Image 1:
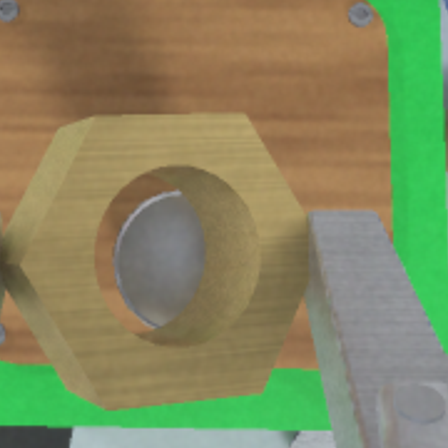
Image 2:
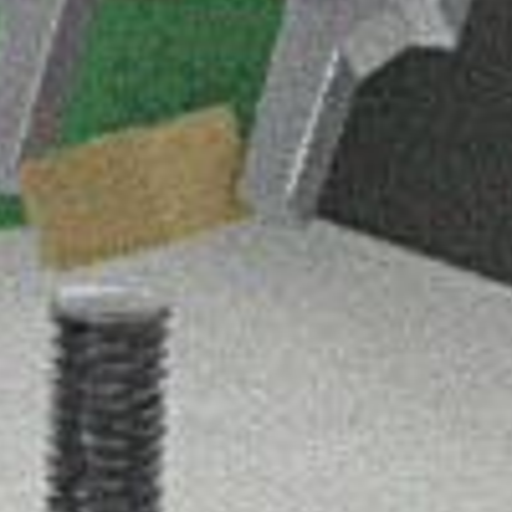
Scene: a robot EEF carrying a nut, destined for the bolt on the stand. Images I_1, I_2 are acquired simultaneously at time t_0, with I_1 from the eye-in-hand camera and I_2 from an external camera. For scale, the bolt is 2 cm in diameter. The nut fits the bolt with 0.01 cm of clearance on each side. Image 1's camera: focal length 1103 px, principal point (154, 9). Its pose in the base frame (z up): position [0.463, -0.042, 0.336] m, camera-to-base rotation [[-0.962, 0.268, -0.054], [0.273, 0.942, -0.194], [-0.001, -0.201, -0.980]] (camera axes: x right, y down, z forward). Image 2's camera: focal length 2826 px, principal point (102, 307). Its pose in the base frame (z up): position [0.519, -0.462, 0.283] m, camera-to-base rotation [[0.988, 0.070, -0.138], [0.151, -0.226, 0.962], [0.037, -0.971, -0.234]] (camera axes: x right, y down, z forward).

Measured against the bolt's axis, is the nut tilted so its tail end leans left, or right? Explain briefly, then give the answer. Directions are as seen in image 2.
Leading end at (149, 241)
10 mm back along its center line: (131, 179)
If it were straight, that would be at (152, 177)
The difference has a component of 20.0 px left
At about 6.53 px/mm, that's 20.0 / 6.53 = 3.1 mm
Its tail end leans asin(3.1 / 10) = 18° that way, so its leading end points right
Answer: left
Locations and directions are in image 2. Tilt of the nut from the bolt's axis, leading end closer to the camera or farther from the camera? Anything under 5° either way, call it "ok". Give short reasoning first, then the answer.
If it were straight, the nut would be seen about 78° from end-on
It's seen about 86° from end-on
Its tail end leans 86 - 78 = 8° farther from the camera, so its leading end points closer to the camera
Answer: closer
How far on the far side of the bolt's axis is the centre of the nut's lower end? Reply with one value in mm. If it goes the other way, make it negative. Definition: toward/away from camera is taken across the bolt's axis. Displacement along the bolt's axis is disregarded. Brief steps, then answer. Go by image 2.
Leading end at (149, 241), bolt at (110, 298)
Gap along the axis ≈ 10.2 mm
Pushed straight on, it lands at (146, 306)
Its miss has a component of 6.1 px closer to the camera
Scale that way ≈ 1.5 px/mm
Offset = 6.1 / 1.5 = 4.1 mm
Answer: -4.1
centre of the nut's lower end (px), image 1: (132, 251)
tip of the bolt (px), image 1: (184, 261)
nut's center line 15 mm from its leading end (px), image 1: (173, 254)
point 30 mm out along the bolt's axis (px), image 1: (190, 267)
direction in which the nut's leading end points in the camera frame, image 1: [-0.34, 0.18, 0.92]
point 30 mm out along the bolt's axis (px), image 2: (117, 108)
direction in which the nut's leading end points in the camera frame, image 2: [0.27, 0.96, 0.08]
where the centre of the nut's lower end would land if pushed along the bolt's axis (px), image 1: (133, 250)
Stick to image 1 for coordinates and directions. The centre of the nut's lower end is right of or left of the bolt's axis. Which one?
left
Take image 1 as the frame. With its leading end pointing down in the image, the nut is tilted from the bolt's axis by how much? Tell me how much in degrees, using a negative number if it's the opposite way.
0
